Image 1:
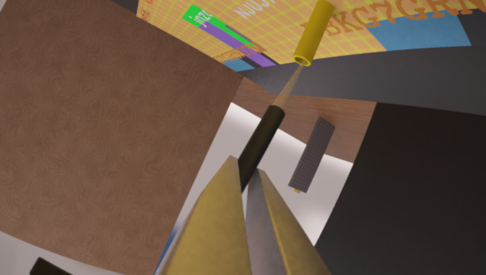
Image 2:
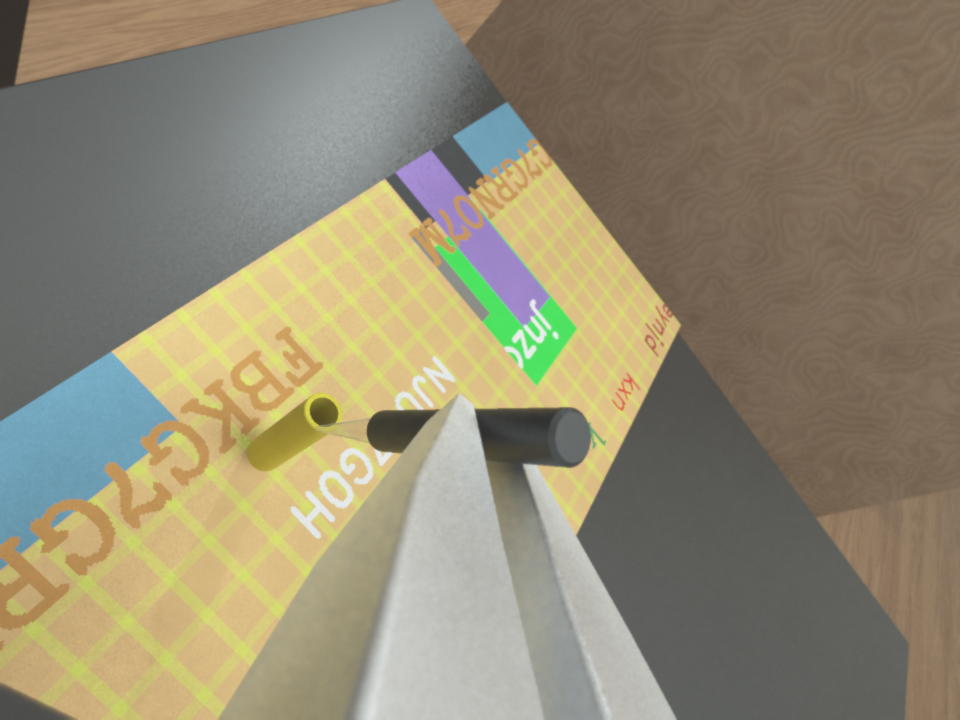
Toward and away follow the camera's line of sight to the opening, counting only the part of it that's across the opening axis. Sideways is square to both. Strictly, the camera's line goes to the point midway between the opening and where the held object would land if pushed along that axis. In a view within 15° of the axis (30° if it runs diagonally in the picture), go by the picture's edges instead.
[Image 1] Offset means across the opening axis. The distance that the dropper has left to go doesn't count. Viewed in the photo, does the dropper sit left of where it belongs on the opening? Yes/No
No
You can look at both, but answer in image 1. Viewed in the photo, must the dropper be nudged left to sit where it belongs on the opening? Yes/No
Yes
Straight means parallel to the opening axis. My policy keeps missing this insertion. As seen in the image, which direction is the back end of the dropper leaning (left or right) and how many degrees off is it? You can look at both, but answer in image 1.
Left, 4 degrees
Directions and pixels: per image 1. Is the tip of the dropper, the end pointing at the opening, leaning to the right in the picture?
Yes
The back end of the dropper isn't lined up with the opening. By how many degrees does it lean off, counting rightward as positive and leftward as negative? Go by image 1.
-4°
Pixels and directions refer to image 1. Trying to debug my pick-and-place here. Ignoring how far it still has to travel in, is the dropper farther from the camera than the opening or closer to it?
Closer
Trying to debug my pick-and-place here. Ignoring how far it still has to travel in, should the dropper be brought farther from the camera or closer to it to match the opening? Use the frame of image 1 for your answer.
Farther
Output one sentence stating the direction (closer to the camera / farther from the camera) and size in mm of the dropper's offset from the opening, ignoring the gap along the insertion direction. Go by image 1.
The dropper is 8 mm closer to the camera.
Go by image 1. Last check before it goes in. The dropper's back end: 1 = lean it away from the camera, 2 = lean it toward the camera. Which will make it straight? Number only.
1
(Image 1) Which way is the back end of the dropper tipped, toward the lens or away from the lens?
Toward the lens
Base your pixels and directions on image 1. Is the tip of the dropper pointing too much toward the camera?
No
